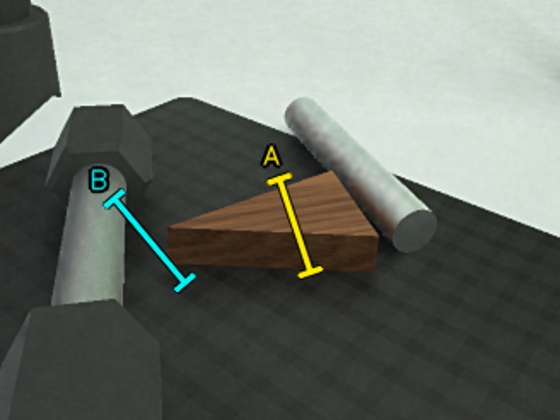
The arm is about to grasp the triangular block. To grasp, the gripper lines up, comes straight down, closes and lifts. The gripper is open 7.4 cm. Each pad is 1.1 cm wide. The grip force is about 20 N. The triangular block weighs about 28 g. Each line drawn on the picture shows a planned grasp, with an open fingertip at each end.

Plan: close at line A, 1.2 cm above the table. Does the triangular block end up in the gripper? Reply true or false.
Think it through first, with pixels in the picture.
Open fingertips: [279, 179] and [310, 272]
Way in: clear.
The fingers overlap it by 0.7 cm from their tips.
Width at the pads: 4.1 cm
Once gripped, the pads press on it about 20° from head-on.
Weight: about 28 g
Center of mass: [294, 226], 0.0 cm horizontally from the middle of where it's gripped
The pads can hold that.
Answer: true
